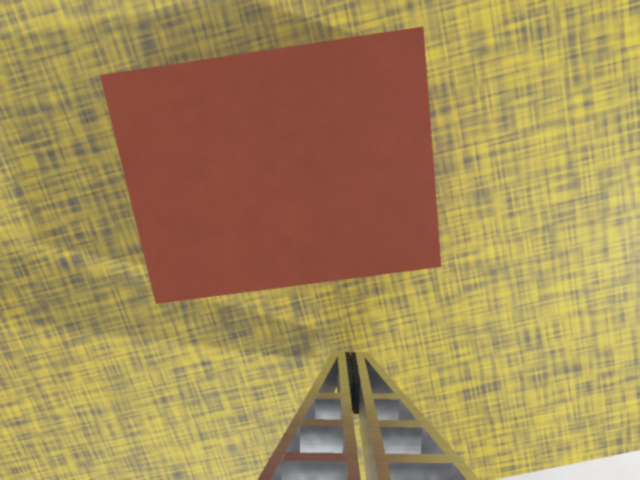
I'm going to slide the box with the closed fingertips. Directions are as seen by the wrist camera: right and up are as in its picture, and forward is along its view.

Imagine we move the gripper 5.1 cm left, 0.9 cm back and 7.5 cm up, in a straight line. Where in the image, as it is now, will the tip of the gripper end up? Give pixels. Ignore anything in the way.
(187, 132)

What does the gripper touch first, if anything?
The box
